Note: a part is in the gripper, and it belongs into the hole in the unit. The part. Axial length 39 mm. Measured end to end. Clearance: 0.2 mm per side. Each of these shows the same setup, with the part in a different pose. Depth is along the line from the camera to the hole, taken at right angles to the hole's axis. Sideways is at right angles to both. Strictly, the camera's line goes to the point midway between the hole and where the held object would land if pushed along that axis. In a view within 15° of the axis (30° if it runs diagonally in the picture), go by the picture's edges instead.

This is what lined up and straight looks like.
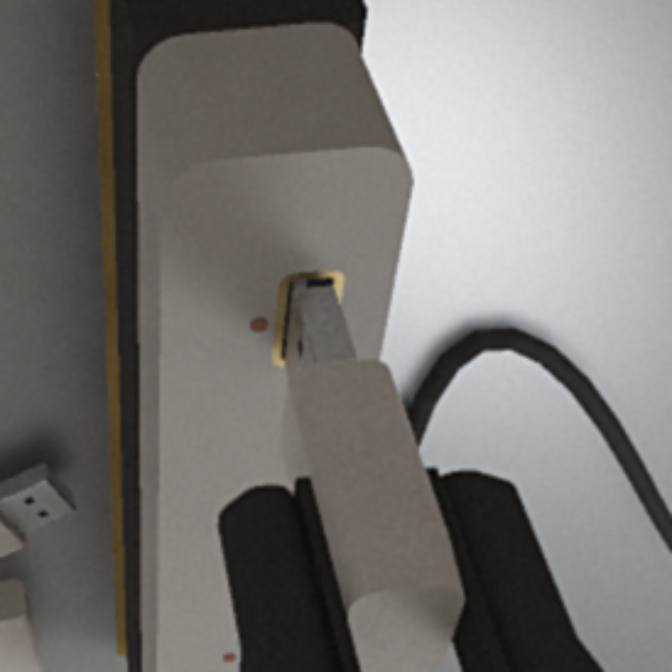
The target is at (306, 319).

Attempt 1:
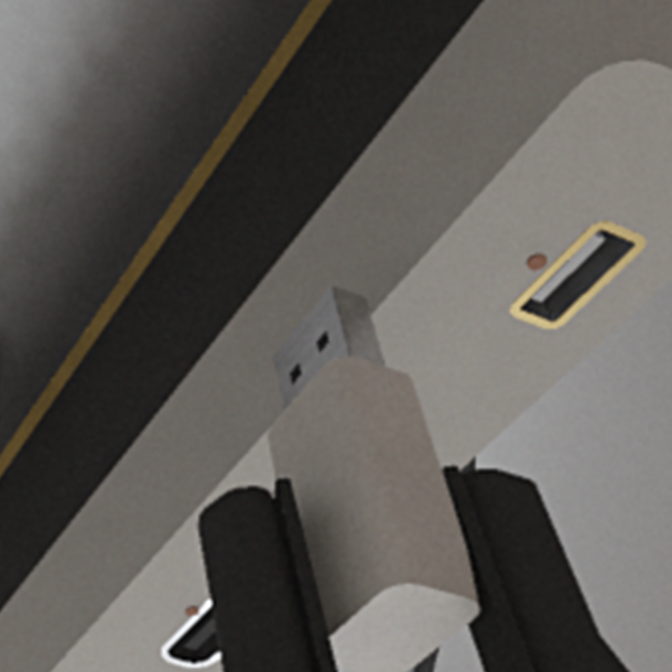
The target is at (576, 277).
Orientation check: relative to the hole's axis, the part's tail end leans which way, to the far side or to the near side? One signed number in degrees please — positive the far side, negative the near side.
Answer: 1.3
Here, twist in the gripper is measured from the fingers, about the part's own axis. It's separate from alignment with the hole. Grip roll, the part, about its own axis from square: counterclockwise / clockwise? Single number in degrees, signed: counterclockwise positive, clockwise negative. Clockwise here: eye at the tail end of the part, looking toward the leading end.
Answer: -27.5

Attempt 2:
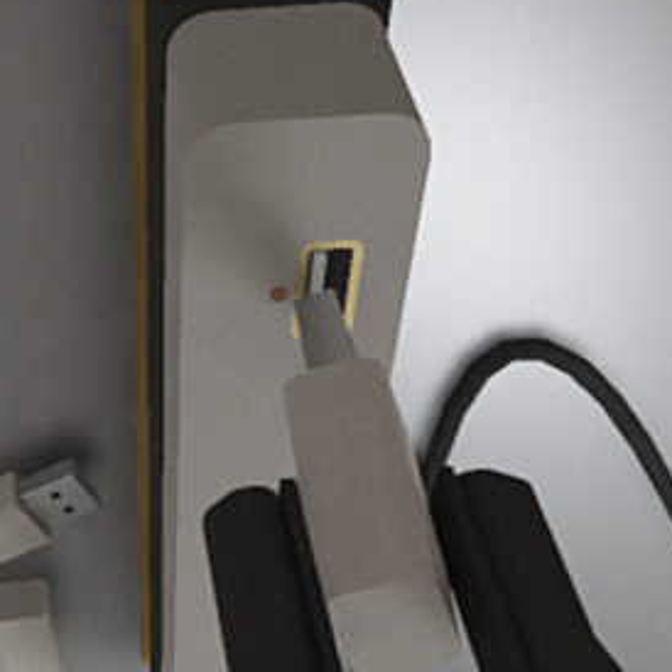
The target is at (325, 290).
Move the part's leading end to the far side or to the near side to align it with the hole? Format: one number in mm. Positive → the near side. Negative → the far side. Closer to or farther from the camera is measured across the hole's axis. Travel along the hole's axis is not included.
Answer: 1.1
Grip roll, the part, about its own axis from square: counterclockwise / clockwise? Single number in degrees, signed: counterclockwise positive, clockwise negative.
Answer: 20.7

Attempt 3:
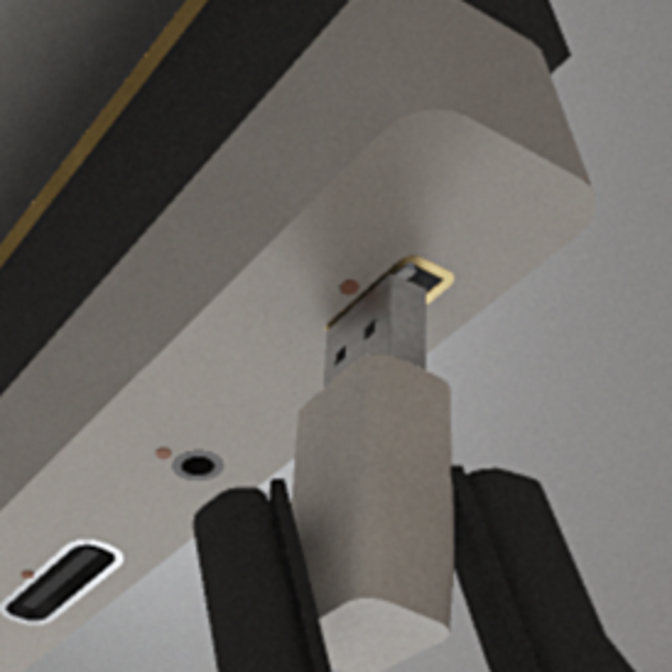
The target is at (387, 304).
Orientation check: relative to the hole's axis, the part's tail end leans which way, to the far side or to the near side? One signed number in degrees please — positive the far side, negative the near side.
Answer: 1.0
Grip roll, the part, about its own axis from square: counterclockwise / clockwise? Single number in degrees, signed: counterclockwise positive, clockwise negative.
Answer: -26.5

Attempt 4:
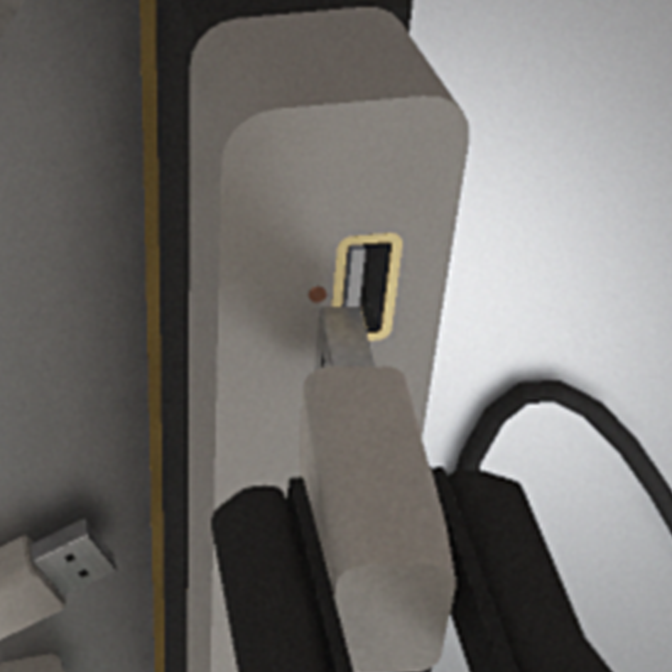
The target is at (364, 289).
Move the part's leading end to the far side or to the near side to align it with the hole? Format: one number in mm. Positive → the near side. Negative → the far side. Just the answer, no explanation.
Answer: 3.8
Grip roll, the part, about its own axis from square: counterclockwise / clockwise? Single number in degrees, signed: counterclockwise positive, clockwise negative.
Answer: 0.0
